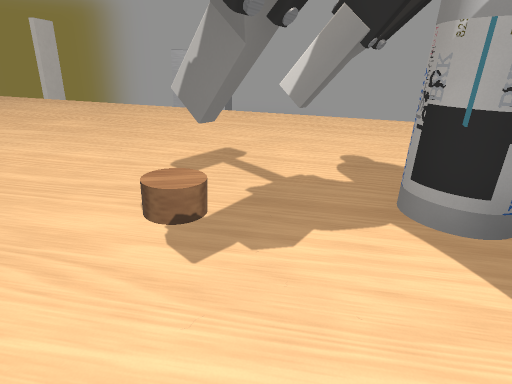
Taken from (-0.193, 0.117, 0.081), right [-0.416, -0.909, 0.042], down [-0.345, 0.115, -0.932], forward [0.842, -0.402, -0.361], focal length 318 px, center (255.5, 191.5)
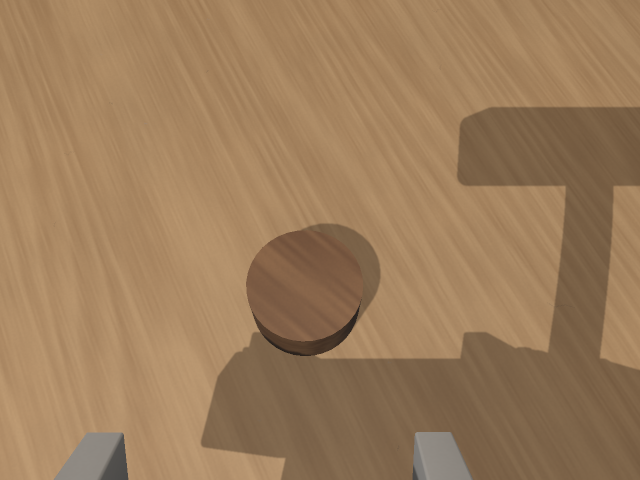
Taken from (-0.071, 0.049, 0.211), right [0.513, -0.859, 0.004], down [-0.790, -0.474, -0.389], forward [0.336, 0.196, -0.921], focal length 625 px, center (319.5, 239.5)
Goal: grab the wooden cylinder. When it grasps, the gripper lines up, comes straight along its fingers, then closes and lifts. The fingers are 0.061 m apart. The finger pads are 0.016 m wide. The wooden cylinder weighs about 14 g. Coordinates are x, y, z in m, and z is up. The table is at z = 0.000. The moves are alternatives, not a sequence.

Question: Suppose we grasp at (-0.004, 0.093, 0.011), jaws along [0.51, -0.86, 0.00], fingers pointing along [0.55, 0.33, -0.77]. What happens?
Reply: It's held firmly, and lifts cleanly.

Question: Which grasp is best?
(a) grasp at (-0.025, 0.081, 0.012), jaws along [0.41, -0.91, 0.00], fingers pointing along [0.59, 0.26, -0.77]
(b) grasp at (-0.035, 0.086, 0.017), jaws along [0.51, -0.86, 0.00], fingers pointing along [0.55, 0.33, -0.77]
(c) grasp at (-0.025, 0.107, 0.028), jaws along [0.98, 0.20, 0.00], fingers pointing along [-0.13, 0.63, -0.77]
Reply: (a)

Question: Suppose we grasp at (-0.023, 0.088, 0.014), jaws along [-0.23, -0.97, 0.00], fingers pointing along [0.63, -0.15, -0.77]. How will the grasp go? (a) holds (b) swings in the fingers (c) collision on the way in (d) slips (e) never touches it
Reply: a

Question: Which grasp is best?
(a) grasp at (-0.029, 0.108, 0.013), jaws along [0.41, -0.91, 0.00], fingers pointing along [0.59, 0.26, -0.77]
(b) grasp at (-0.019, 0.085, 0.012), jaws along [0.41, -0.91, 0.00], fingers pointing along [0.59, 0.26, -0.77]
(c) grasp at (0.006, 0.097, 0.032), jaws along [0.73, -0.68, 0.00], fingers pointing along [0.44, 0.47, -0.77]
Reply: (b)

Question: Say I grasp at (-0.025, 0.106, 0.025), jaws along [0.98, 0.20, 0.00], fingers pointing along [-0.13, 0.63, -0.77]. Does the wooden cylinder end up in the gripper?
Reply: No
